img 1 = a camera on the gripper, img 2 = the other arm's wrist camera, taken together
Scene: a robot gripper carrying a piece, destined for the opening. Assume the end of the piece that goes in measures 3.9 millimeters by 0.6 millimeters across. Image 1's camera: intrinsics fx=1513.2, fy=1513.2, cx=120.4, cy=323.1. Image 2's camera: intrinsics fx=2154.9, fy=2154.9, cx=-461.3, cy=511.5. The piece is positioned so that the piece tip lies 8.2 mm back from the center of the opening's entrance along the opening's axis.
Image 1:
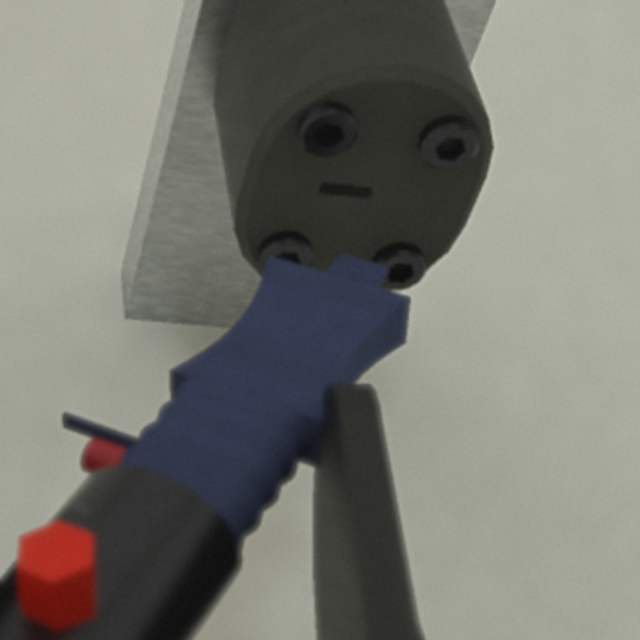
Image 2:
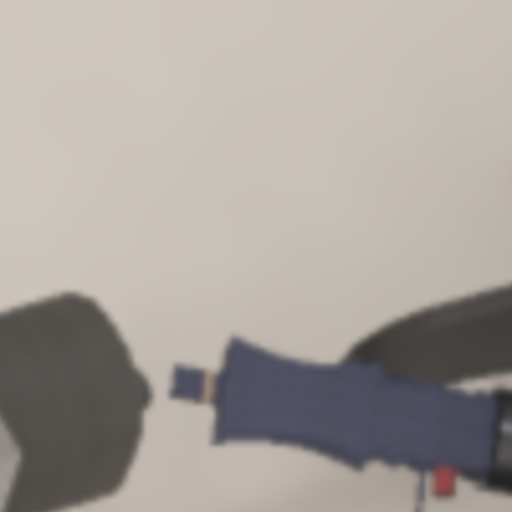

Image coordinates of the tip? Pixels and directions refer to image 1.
x=364, y=263

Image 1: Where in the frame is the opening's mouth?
x=346, y=192

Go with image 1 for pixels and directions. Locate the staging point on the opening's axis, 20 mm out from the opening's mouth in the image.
x=392, y=378

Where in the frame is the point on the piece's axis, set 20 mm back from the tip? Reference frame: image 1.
x=244, y=418

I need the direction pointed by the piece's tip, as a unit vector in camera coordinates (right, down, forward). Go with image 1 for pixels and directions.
[0.50, -0.53, 0.69]

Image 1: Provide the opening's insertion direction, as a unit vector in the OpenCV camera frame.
[-0.05, -0.70, 0.71]

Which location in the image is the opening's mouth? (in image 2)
x=100, y=403

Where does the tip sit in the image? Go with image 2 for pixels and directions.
x=171, y=380

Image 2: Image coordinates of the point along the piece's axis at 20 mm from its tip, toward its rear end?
x=370, y=417

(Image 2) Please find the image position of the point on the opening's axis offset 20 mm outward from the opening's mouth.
x=271, y=349

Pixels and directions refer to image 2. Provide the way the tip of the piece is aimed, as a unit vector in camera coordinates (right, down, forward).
[-0.97, -0.19, 0.13]

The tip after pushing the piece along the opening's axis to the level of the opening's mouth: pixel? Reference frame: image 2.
x=100, y=403

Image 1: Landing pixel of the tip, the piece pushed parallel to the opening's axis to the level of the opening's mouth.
x=346, y=192

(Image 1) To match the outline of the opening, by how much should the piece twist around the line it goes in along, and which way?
Clockwise, 13.2°.

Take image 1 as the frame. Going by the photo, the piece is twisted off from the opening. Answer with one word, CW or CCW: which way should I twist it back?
CW

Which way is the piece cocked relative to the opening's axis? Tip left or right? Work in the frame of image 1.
Right

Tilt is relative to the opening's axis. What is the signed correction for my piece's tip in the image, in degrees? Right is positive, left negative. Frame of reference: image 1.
-29.4°

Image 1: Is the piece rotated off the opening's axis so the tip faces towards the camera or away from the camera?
Away

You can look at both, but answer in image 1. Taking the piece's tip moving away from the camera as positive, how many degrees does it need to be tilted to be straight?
-16.9°
